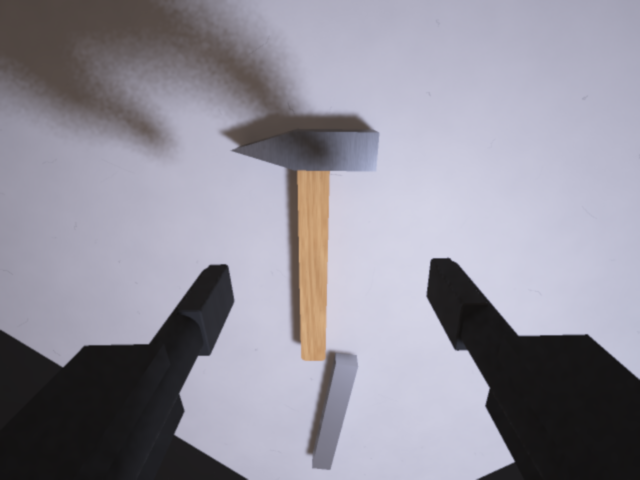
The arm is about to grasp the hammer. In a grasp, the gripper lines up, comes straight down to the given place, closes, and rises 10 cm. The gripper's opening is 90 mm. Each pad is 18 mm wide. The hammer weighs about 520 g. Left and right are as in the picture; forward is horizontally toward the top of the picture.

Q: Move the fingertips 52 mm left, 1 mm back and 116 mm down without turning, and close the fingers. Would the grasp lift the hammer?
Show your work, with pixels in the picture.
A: Open fingertips: (207, 208) and (318, 204)
Their height above the table: 15 mm
Way in: a finger hits the hammer at (328, 218).
Answer: No
